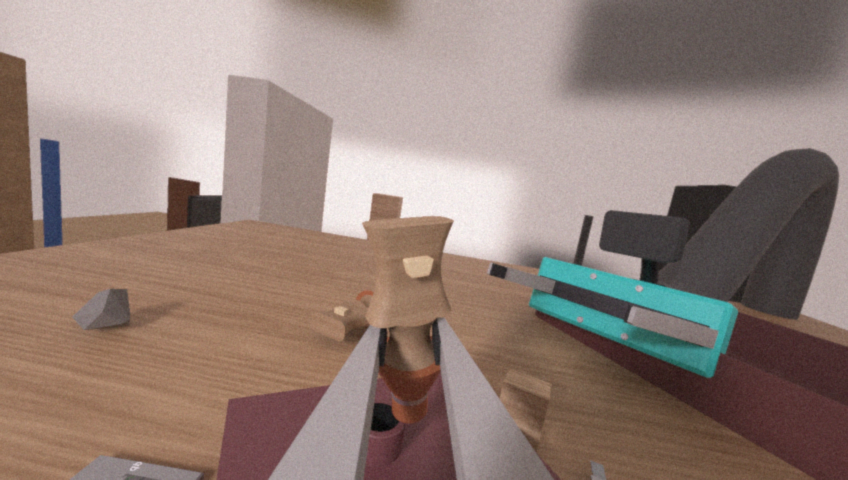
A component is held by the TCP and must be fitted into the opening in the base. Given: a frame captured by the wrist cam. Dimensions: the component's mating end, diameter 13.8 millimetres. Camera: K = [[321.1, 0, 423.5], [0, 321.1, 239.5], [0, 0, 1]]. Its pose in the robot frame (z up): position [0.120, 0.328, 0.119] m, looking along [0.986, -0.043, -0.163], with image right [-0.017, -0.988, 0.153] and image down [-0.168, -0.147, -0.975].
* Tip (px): [410, 410]
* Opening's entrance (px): [379, 416]
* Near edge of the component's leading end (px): [408, 423]
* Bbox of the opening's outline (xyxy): [359, 402, 399, 431]
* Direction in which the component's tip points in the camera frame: [-0.01, 0.97, 0.25]
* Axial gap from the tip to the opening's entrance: 4.2 mm
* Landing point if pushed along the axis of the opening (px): [408, 419]

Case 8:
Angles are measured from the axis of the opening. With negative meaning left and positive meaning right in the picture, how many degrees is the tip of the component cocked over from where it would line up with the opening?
8°

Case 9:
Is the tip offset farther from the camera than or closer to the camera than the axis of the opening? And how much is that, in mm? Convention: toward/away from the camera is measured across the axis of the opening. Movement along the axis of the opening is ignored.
Farther, 0.6 mm

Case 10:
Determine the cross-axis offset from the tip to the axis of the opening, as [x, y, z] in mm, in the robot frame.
[-0.2, 11.3, 0.0]

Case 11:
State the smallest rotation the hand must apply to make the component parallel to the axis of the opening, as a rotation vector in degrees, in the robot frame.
[8, 5, 0]

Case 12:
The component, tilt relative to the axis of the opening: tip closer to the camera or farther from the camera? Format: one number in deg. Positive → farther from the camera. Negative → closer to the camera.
5

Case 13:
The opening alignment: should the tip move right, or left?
Left

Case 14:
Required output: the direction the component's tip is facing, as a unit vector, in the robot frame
[0.08, -0.15, -0.99]

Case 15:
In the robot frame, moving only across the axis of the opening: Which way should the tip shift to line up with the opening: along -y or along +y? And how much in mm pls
+y, 11.3 mm
